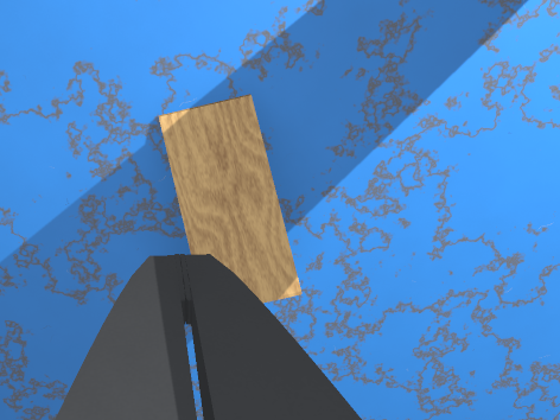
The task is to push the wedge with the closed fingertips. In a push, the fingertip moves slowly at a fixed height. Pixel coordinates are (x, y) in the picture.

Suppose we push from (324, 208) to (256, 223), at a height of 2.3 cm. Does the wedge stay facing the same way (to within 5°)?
Yes.
